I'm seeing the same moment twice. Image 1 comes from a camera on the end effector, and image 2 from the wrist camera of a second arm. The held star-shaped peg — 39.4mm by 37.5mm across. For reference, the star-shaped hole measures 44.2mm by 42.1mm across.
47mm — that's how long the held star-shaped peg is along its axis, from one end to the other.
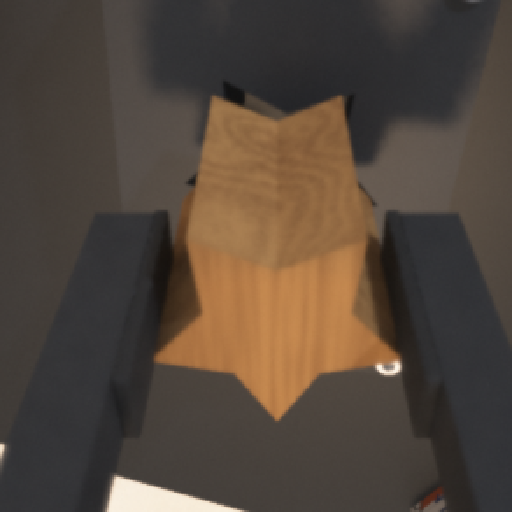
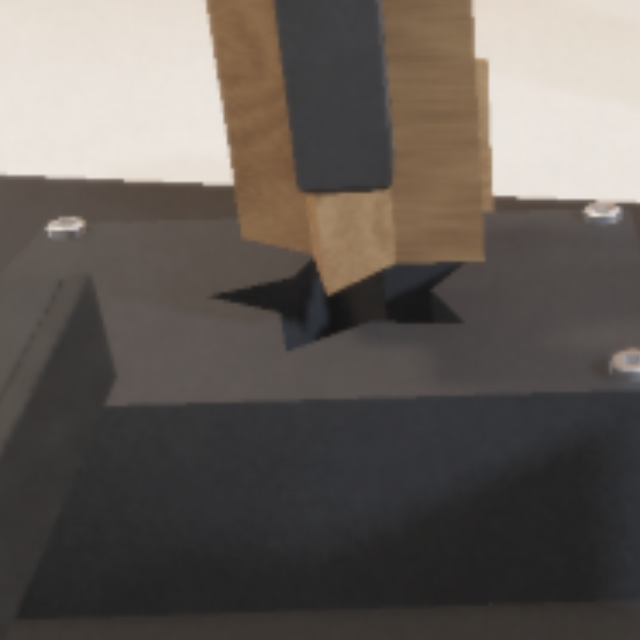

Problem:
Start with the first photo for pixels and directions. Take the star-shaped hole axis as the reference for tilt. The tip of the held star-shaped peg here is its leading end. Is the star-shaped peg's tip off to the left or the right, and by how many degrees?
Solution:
The left, 7°
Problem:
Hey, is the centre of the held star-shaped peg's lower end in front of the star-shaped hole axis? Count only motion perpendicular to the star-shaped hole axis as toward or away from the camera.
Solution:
Yes
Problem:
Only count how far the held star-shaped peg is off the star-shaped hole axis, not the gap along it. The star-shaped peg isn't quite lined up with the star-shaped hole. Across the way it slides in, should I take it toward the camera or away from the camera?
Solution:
away
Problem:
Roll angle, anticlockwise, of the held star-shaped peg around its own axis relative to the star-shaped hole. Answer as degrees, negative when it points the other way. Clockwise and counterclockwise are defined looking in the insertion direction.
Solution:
3
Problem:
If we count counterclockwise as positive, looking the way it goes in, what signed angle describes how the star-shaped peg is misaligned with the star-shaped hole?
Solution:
3°
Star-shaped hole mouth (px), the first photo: (282, 167)
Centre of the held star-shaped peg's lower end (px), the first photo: (277, 172)
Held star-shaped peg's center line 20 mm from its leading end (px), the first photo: (277, 228)
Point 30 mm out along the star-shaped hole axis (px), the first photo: (263, 246)
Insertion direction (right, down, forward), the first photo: [0.12, -0.59, 0.80]
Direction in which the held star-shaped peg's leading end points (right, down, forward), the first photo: [0.00, -0.60, 0.80]
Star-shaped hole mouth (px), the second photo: (351, 292)
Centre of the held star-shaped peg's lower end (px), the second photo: (374, 231)
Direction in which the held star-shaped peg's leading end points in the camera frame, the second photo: [0.01, 0.84, 0.54]
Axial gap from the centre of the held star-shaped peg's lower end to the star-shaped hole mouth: 10.2 mm
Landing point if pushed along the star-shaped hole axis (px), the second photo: (379, 291)
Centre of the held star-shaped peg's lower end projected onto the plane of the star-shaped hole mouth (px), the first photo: (282, 149)
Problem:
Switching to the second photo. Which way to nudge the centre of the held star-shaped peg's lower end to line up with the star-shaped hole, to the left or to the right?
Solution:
Left
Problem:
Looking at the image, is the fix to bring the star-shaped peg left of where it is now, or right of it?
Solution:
The fix is to bring it left.
